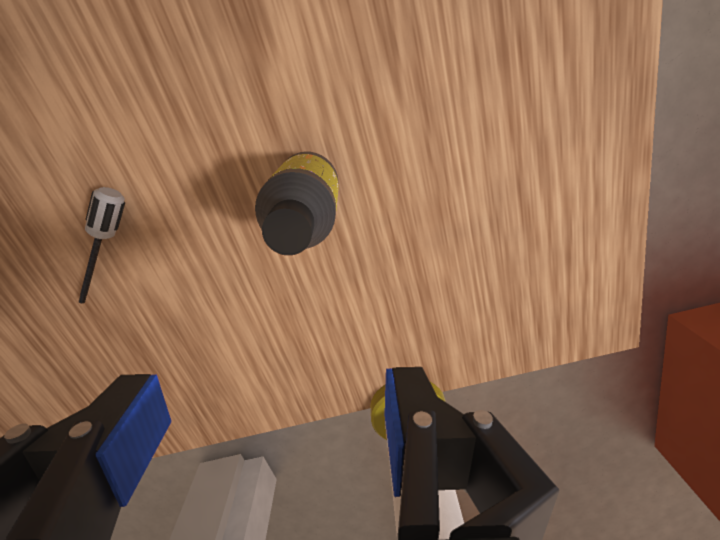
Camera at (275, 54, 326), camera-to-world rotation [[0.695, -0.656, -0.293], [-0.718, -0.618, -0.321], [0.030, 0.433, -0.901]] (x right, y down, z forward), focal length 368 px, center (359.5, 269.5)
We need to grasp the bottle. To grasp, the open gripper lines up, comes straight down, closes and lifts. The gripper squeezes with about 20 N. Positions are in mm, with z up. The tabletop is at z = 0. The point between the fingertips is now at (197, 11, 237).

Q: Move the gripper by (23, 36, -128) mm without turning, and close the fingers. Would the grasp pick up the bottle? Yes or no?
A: No

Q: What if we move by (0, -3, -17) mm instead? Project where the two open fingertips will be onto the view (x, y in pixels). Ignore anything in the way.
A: (193, 365) and (386, 360)

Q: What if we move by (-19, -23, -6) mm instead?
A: (200, 447) and (389, 441)

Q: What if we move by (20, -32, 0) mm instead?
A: (287, 413) and (498, 407)

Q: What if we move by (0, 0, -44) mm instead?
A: (212, 319) and (375, 315)

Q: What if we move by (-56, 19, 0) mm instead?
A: (26, 461) and (229, 454)

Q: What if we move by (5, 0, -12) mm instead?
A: (188, 364) and (391, 359)
